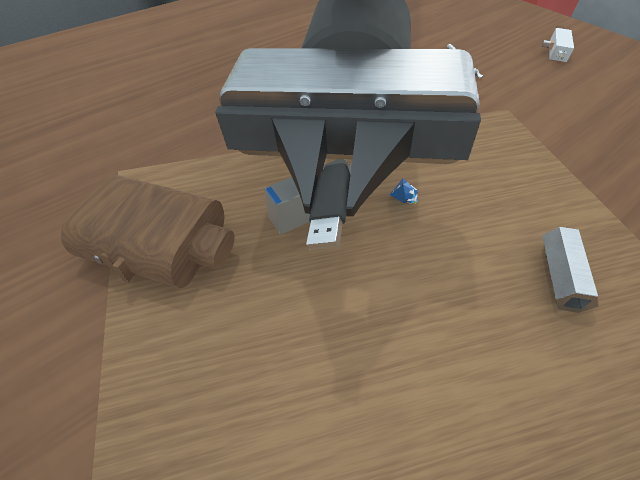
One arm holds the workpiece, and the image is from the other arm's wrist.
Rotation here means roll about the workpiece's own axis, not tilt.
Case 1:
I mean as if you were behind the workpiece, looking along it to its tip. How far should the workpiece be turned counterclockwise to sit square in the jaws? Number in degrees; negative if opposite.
16.7
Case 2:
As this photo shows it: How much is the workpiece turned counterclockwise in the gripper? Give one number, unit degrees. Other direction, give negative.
16.7
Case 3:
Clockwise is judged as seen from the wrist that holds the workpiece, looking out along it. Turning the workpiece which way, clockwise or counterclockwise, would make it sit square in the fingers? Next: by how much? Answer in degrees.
16.7° counterclockwise
